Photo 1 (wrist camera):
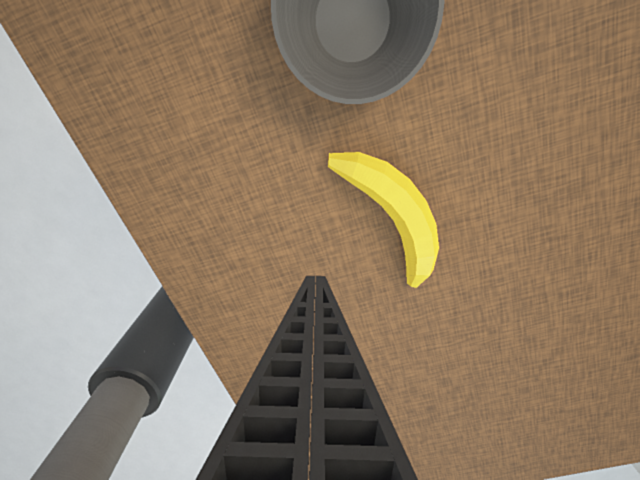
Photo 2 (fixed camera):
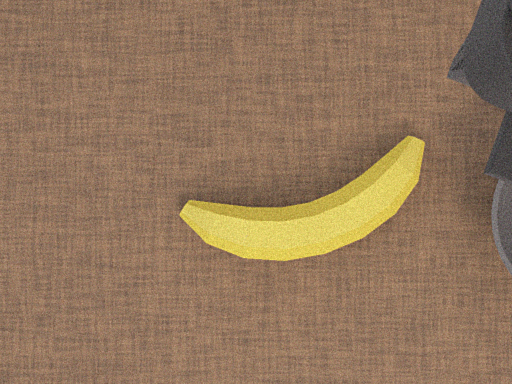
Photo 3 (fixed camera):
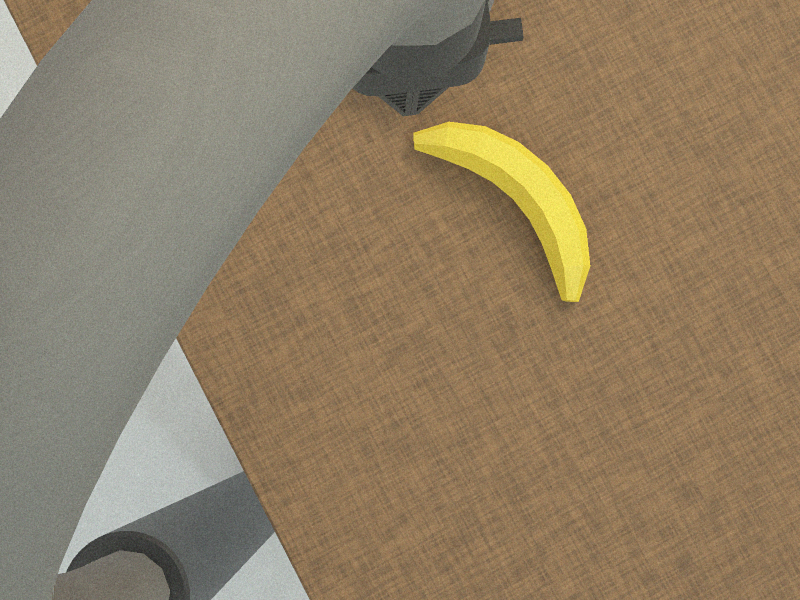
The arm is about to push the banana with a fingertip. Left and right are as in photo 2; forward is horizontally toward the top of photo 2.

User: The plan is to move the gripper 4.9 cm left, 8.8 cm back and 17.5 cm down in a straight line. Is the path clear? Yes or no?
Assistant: No
